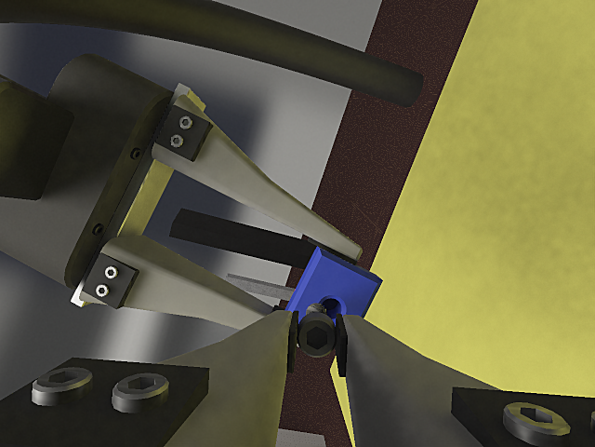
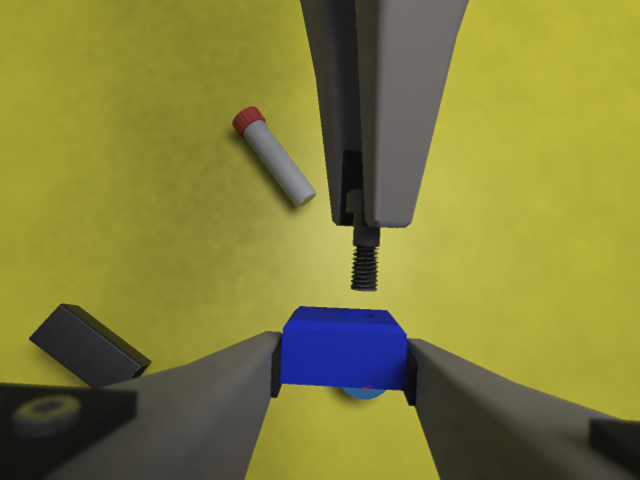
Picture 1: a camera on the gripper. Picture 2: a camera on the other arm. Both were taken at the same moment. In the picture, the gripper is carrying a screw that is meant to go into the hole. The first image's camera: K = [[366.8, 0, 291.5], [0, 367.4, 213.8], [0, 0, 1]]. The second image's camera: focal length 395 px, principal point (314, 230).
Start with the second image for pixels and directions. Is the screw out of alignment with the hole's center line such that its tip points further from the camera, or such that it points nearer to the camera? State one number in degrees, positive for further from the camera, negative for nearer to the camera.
2

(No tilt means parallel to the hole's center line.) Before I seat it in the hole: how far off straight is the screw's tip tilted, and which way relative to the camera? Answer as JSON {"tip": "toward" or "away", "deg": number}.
{"tip": "away", "deg": 2}

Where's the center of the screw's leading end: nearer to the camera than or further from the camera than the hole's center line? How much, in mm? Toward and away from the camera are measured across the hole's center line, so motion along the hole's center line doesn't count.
Nearer, 6 mm

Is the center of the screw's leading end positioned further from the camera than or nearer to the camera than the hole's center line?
Nearer

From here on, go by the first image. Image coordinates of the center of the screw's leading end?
(316, 312)

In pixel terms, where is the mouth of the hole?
(331, 309)

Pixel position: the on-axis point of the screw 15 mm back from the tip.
(316, 324)

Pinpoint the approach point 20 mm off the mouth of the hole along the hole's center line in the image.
(336, 325)

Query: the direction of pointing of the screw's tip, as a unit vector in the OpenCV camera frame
[0.06, 0.00, 1.00]

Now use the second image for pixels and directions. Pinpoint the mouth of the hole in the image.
(354, 314)

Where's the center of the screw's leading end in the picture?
(363, 289)

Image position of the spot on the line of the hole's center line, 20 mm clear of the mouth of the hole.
(356, 248)

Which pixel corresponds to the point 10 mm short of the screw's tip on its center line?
(365, 254)

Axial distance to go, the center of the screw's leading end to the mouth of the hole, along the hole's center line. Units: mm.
8 mm

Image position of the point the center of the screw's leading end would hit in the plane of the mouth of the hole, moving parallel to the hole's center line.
(362, 318)

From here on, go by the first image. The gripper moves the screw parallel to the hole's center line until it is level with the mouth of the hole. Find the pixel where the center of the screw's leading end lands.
(315, 307)
